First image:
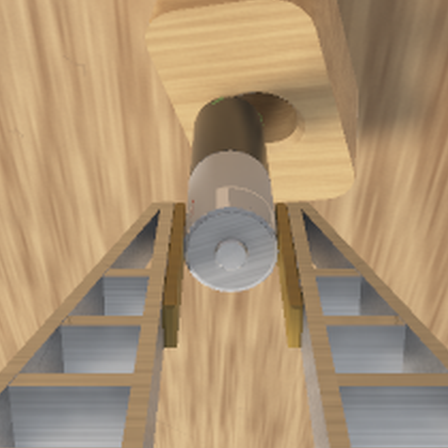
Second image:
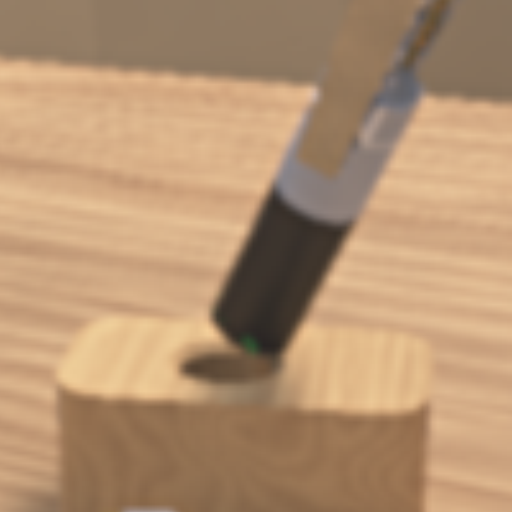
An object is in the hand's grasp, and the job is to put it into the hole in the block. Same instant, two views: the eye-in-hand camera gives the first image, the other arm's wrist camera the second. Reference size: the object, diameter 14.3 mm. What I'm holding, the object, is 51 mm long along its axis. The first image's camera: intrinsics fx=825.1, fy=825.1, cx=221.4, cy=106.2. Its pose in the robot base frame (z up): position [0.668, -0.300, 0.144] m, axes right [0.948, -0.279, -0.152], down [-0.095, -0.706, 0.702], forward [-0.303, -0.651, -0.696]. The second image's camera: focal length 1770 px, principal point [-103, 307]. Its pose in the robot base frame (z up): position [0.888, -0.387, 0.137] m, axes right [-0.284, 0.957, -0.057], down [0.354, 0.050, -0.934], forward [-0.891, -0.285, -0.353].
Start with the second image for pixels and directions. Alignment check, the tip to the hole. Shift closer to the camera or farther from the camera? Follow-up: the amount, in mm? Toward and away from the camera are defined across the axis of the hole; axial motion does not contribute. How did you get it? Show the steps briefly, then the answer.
The second image: tip at [250, 326], hole at [225, 361]
The first image: tip at [228, 128], hole at [260, 123]
Let g be the gap along the axis, d the offset away from the second image's camera, and s the offset to the right in the second image
s ≈ 3.9 mm
In the second image it looks 5.6 mm out along the axis: 0.92 g + 0.39 d = 5.6
In the first image it looks -6.3 mm across the axis (right is positive): -0.89 d - 0.46 s = -6.3
Solving: g = 3.9 mm, d = 5.1 mm
Answer: 5.1 mm closer
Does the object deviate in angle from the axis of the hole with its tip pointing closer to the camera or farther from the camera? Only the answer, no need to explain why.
Farther
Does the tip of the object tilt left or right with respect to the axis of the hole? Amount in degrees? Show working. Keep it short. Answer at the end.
Tip at [250, 326]
20 mm back along its center line: [297, 234]
If it were straight, that would be at [252, 209]
The difference has a component of 45.2 px right
At about 6.55 px/mm, that's 45.2 / 6.55 = 6.9 mm
Its rear end leans asin(6.9 / 20) = 20° that way, so its tip points left
Answer: 20° left
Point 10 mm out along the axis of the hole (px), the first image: [254, 159]
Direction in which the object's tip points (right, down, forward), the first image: [0.00, -0.34, 0.94]
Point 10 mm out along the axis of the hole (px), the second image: [226, 302]
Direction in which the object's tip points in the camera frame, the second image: [-0.24, 0.73, 0.65]
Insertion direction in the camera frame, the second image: [0.06, 0.93, 0.35]
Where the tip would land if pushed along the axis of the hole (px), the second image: [250, 349]
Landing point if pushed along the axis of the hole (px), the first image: [231, 115]
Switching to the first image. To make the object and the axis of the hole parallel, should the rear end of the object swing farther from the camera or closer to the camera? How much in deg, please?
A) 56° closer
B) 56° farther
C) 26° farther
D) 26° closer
C
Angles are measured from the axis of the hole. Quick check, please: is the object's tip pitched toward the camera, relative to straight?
No
